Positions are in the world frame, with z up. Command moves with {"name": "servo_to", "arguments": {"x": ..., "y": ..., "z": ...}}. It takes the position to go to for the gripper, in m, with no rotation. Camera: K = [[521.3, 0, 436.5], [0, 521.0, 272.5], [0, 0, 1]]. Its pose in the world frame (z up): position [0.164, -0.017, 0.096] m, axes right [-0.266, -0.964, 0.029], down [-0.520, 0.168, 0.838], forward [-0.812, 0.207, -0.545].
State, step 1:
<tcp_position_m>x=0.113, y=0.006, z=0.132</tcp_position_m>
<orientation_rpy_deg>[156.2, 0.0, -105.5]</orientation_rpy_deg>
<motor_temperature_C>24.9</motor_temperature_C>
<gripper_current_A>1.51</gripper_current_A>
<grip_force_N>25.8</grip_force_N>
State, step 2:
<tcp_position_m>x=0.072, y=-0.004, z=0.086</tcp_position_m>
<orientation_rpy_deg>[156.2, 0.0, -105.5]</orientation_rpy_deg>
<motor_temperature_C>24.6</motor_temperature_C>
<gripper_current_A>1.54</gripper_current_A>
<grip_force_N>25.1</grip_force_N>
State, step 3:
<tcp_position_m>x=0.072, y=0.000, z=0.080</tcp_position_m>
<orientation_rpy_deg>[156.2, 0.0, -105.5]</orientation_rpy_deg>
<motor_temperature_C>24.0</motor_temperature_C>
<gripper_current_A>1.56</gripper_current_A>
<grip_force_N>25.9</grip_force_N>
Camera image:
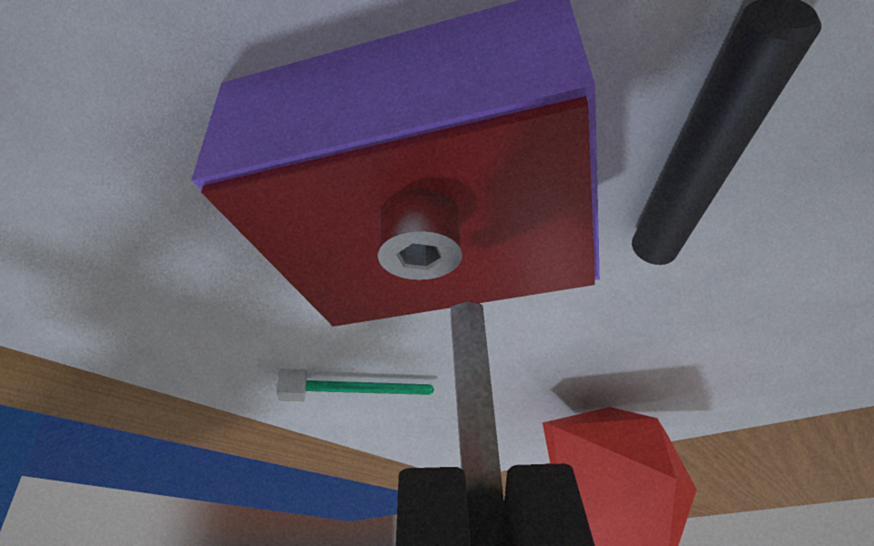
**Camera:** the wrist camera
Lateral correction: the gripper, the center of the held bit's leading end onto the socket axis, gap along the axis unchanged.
{"name": "servo_to", "arguments": {"x": 0.086, "y": 0.005, "z": 0.080}}

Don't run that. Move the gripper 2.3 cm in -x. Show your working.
Now at x=0.072, y=0.000, z=0.080
Move by x=-0.023, y=0.000, z=0.000
x: 0.072 - 0.023 = 0.049
y: 0.000 + 0.000 = 0.000
z: 0.080 + 0.000 = 0.080
Answer: {"name": "servo_to", "arguments": {"x": 0.049, "y": 0.000, "z": 0.080}}
